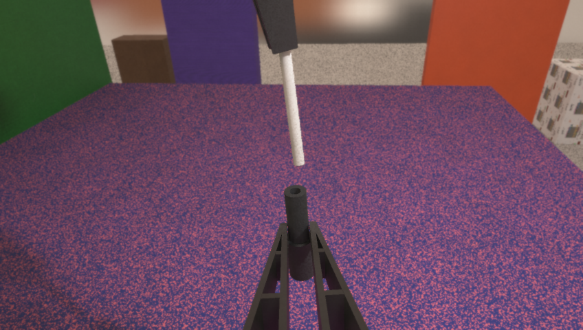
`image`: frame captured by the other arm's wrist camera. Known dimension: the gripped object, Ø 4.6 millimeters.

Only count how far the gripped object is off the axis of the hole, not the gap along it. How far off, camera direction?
1.4 mm too close to the camera.
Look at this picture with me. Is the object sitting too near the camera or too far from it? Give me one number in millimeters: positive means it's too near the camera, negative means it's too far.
+1.4 mm
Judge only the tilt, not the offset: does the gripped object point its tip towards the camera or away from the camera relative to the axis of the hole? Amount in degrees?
Towards, 11°
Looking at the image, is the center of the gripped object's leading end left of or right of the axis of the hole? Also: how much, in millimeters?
Right, 2.7 mm
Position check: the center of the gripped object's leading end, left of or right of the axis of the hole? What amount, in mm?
Right, 2.7 mm
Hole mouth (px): (295, 191)
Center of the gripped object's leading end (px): (299, 164)
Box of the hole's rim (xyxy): [289, 187, 300, 194]
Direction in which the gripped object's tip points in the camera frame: [0.13, 0.94, 0.32]
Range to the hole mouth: 16.4 cm
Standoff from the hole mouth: 13.7 mm
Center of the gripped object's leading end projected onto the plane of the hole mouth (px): (301, 192)
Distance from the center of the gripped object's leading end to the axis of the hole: 3.0 mm
